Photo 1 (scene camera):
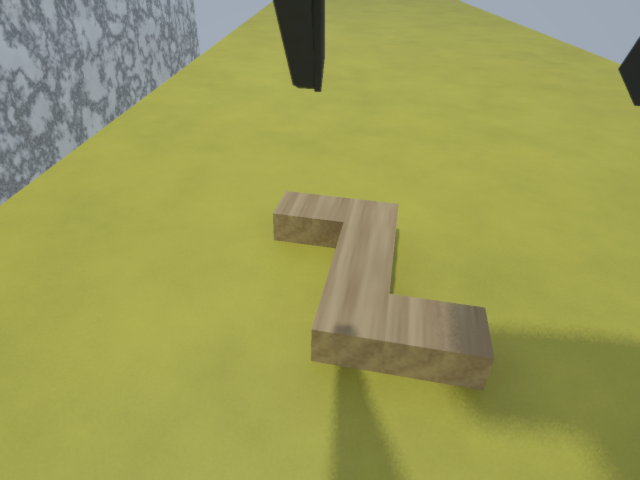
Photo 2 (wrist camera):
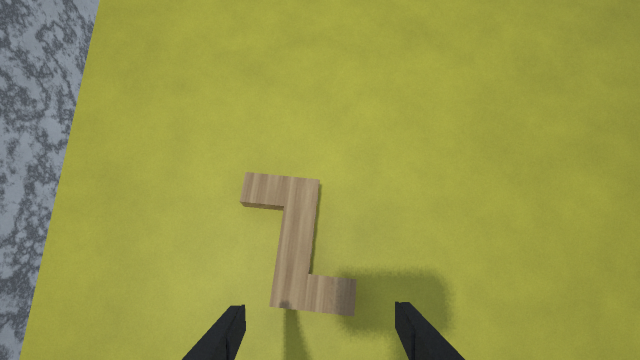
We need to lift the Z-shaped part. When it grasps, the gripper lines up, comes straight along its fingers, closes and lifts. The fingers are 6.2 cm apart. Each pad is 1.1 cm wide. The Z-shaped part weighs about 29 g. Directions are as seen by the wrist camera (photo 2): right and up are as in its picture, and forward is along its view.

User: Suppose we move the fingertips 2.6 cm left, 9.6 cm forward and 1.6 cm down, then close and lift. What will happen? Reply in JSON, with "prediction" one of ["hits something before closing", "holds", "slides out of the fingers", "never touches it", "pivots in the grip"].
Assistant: {"prediction": "hits something before closing"}
